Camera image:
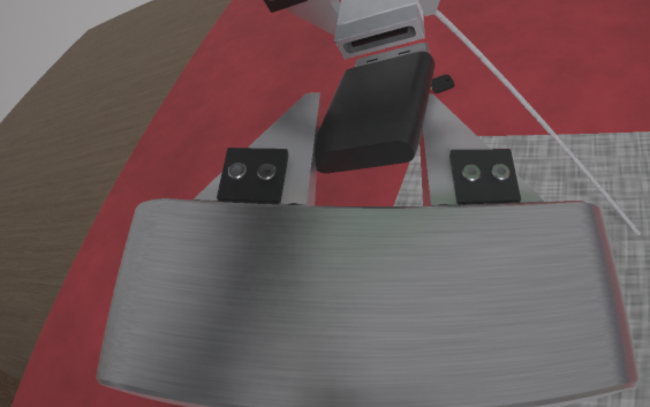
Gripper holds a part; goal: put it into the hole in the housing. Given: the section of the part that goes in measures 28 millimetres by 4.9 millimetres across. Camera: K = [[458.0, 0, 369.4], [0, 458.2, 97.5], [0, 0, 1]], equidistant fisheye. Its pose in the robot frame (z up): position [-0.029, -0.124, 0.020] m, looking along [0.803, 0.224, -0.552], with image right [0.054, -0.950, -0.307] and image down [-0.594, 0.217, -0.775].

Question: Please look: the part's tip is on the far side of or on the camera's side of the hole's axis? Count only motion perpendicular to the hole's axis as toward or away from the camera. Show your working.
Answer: Tip at x=392, y=55, hole at x=379, y=39
Gap along the axis ≈ 11.1 mm
Pushed straight in, it lands at x=393, y=36
Its miss has a component of 4.0 px towards the camera
Scale that way ≈ 2.06 px/mm
Offset = 4.0 / 2.06 = 1.9 mm
So: camera's side

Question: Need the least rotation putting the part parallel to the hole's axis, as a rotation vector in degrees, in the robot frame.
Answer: [-2, -9, 7]

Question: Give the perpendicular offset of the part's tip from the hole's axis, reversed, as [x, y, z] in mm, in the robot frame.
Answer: [0.3, 5.5, -0.1]

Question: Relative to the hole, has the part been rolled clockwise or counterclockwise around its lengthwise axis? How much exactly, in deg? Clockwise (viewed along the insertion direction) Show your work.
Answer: Across its tip, its midline runs from x=358, y=64 to x=429, y=46
Matched to the hole, that would run from x=357, y=62 to x=430, y=49
So it's rolled about 4° counterclockwise
So: counterclockwise, 4°

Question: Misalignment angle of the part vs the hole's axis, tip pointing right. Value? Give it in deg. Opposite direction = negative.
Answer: 10

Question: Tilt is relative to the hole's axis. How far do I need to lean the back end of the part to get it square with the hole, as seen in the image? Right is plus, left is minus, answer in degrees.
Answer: 10°

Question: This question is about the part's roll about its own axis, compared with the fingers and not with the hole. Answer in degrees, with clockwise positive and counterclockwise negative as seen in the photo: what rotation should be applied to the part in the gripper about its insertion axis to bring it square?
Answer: +25°

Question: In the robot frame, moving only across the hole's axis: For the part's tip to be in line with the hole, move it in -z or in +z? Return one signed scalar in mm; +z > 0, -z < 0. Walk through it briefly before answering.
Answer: Move right ≈ -5.2 mm, along [0.00, -0.95, -0.32]
Move away from the camera ≈ 1.9 mm, along [0.17, 0.32, -0.93]
z: -5.2 × -0.32 + 1.9 × -0.93 = -0.1 mm
So: -0.1

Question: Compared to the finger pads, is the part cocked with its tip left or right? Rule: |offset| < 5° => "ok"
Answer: right

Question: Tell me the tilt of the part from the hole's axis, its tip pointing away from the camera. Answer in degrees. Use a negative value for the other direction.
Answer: 6
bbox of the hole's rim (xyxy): [344, 26, 415, 53]
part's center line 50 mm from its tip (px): x=359, y=157
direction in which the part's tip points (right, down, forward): [0.22, -0.63, 0.75]
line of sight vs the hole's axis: 39°
